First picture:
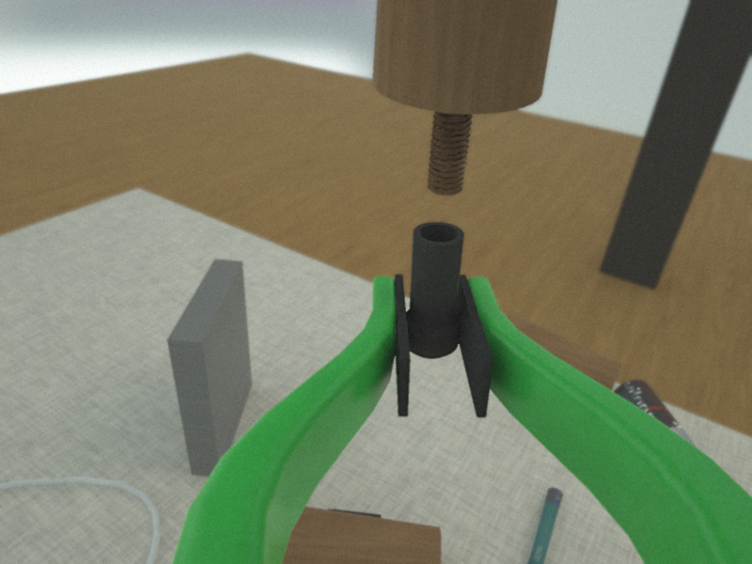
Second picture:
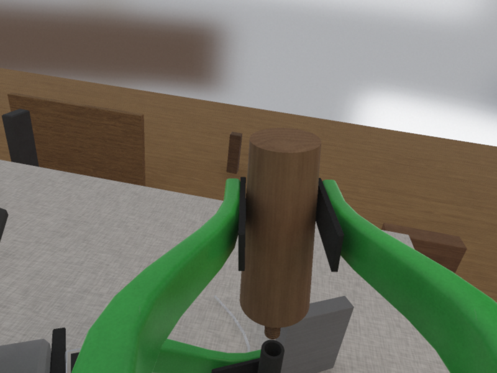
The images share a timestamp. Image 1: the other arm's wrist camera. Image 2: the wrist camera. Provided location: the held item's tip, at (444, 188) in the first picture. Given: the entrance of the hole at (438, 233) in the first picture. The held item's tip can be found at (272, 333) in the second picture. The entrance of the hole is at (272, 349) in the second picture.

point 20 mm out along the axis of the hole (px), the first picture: (445, 148)
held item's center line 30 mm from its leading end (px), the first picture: (461, 40)
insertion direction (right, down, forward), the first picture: [-0.01, 0.84, 0.54]
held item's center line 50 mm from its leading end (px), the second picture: (277, 251)
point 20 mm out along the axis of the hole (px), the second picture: (277, 319)
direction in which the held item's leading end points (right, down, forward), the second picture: [-0.02, 0.89, 0.46]
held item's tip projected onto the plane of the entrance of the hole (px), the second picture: (269, 350)
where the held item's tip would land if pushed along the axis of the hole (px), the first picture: (440, 237)
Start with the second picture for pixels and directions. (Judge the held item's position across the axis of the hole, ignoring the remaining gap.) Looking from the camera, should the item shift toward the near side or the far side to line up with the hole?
Far side
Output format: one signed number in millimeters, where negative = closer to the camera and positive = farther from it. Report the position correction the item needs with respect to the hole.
1
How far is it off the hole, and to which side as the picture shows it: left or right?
2 mm to the left
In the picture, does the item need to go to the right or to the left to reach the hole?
It needs to go to the right.
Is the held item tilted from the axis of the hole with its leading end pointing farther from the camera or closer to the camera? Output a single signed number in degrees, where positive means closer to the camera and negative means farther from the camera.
-4
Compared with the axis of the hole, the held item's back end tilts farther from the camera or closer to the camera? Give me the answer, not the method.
closer
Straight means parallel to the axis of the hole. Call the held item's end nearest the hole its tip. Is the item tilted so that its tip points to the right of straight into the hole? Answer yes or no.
yes
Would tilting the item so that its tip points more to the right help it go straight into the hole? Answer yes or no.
no
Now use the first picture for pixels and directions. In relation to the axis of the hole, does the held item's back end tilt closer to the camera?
yes
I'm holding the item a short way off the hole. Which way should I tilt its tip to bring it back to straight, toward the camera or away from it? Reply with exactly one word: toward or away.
toward
